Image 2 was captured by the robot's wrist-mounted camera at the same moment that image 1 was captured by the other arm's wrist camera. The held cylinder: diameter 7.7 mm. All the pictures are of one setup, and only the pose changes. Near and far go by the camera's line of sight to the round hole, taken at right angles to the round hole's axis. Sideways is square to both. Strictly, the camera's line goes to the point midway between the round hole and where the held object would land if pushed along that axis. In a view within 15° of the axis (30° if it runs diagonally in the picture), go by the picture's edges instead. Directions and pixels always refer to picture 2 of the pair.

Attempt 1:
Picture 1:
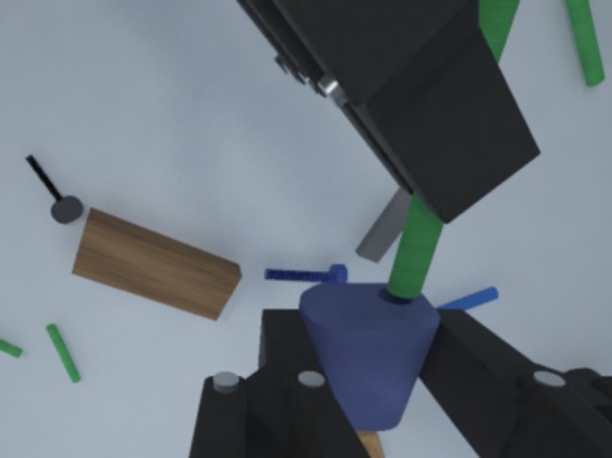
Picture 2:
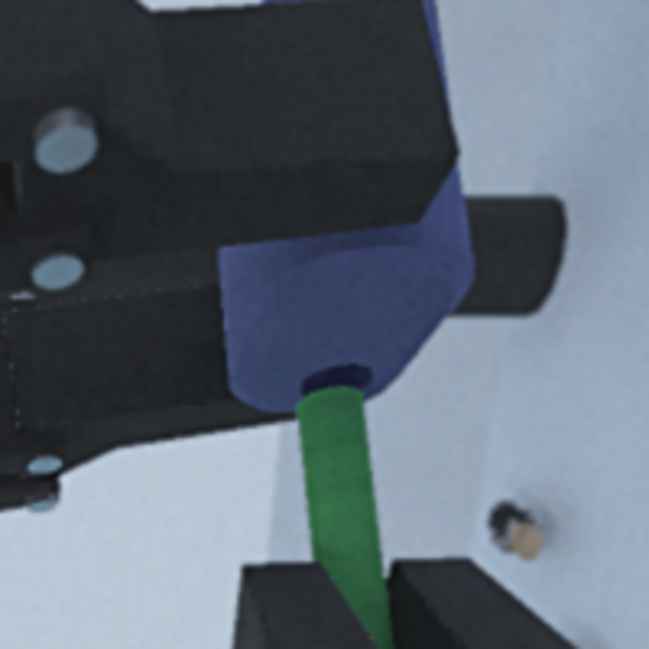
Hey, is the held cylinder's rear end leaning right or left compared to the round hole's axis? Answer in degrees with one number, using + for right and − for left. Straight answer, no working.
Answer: 0
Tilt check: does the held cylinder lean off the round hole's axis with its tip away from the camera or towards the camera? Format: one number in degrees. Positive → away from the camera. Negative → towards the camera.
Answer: 0
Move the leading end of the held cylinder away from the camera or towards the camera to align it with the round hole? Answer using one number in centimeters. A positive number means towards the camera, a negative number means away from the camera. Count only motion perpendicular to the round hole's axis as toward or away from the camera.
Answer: 0.08
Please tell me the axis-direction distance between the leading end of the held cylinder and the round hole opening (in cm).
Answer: 0.19

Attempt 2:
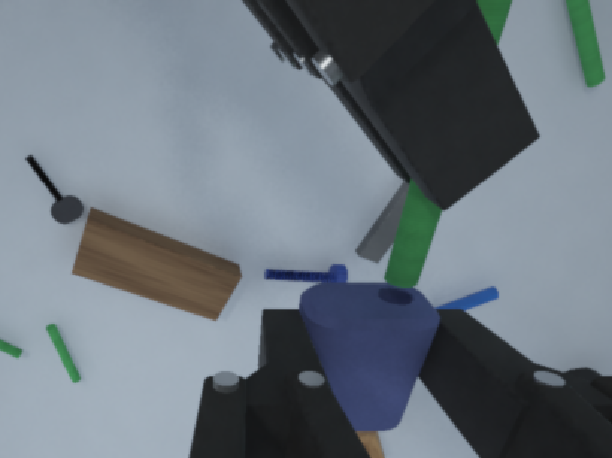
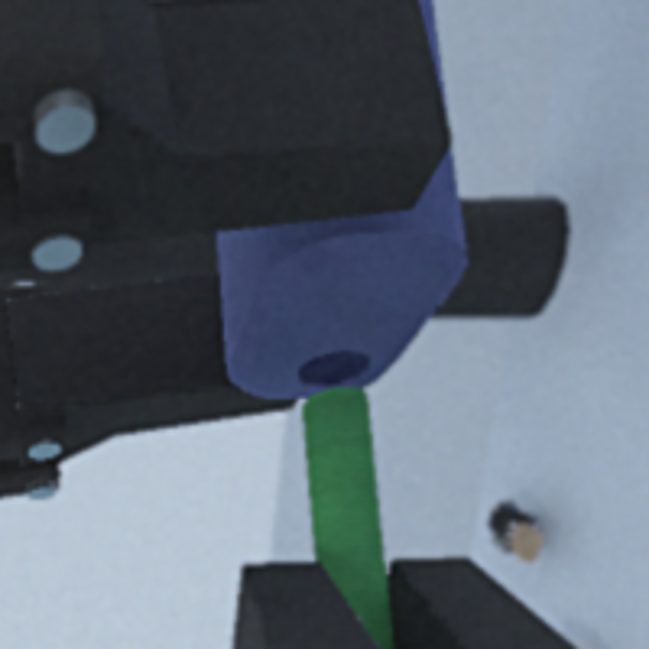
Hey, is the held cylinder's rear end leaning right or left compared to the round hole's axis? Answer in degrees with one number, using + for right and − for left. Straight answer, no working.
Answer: 0
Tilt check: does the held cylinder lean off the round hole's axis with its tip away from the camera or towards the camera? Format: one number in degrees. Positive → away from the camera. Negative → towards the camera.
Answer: 0
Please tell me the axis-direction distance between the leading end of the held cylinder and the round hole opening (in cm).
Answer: 0.43
